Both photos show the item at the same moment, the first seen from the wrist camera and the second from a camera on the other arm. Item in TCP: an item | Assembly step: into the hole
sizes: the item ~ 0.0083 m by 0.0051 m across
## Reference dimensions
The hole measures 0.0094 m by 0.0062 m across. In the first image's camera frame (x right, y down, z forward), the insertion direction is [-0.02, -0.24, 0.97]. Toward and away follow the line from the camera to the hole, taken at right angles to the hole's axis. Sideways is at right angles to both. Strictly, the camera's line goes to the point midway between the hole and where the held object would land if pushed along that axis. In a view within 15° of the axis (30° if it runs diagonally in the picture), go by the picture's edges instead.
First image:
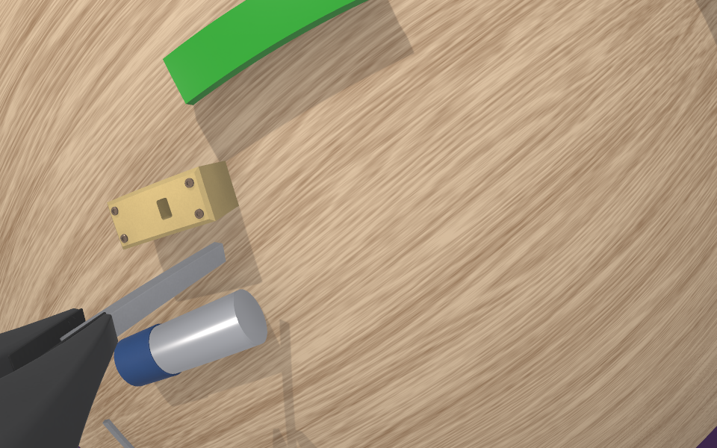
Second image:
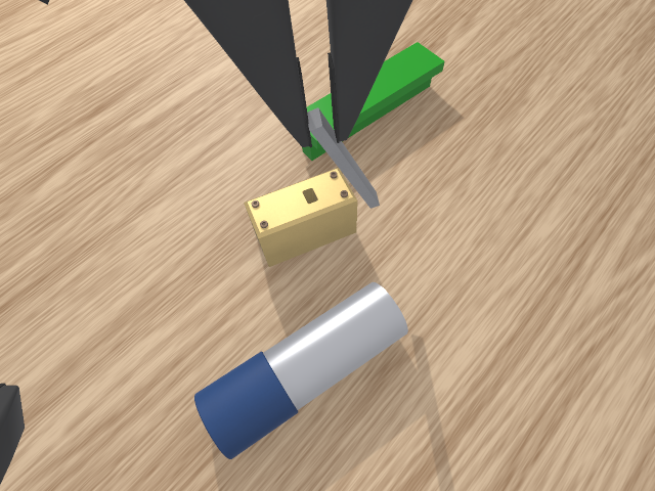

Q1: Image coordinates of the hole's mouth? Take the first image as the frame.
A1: (164, 208)
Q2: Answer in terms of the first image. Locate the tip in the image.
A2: (219, 251)
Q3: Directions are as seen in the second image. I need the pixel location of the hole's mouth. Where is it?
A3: (310, 195)
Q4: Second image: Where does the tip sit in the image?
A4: (373, 199)
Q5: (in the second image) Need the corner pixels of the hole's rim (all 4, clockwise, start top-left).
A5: (301, 191), (312, 187), (318, 200), (308, 204)
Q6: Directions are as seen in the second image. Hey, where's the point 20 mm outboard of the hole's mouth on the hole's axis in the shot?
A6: (307, 172)
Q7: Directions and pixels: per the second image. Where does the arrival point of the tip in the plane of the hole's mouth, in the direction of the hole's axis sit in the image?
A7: (372, 212)
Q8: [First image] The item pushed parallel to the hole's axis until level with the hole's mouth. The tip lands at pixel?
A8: (228, 243)
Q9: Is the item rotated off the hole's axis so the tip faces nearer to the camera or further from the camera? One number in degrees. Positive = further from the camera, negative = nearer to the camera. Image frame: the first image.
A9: -22
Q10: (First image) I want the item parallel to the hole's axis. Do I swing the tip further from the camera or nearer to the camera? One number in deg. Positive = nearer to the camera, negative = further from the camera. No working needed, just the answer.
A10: -22
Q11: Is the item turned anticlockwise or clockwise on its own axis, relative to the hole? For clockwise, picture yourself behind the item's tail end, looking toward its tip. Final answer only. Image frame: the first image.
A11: clockwise
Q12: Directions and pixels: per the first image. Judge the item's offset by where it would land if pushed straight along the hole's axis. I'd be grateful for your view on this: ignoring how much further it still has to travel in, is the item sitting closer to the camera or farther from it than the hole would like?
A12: closer
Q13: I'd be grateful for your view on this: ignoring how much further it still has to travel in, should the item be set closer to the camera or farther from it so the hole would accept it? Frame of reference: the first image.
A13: farther
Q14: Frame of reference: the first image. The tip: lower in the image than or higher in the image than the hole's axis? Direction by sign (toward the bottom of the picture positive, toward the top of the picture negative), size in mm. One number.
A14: 29
